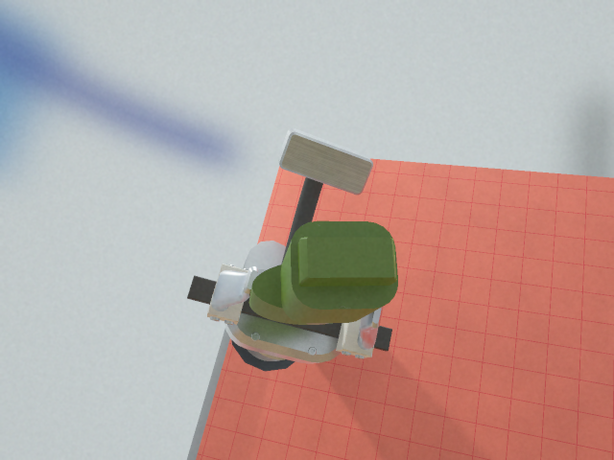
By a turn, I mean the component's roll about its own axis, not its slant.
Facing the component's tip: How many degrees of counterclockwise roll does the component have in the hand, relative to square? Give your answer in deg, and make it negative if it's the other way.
15
